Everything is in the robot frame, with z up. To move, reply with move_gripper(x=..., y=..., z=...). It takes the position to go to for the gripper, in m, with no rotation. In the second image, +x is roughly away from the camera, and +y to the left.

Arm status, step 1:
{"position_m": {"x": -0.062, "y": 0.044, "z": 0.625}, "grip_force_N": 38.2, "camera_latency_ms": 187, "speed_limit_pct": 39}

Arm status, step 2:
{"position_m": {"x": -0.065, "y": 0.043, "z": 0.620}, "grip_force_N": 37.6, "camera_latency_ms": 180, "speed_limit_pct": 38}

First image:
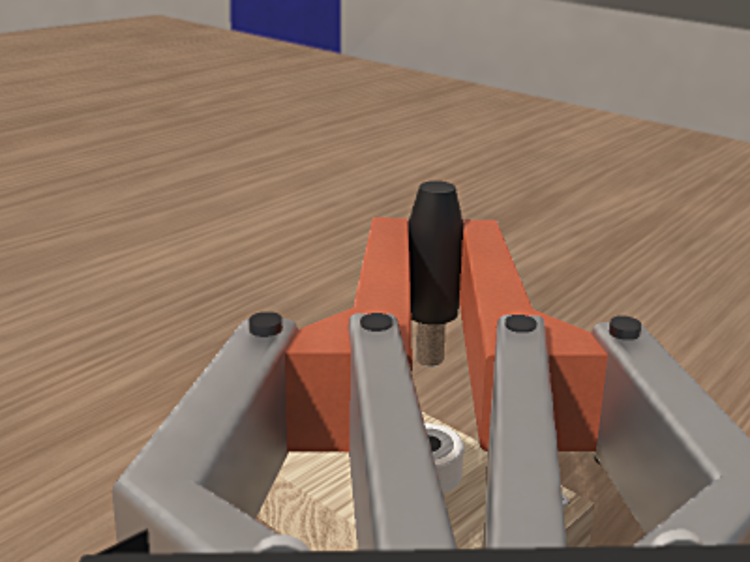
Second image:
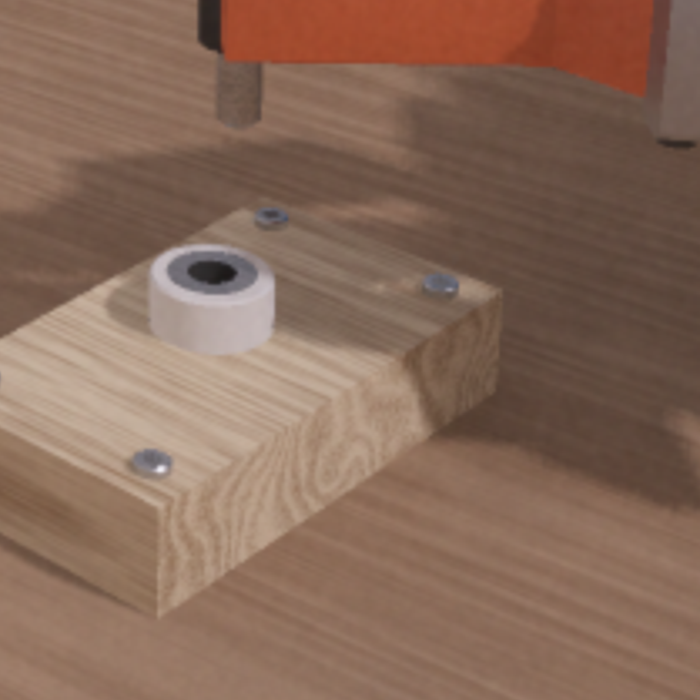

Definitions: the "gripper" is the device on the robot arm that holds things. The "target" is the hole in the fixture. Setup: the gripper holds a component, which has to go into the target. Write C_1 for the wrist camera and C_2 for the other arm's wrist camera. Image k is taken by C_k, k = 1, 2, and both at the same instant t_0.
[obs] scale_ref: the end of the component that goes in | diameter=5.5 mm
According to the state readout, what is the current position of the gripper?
{"x": -0.065, "y": 0.043, "z": 0.620}
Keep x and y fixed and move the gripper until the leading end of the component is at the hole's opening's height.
move_gripper(x=-0.065, y=0.043, z=0.599)
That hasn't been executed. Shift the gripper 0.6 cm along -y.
move_gripper(x=-0.065, y=0.037, z=0.620)
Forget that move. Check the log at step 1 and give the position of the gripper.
{"x": -0.062, "y": 0.044, "z": 0.625}
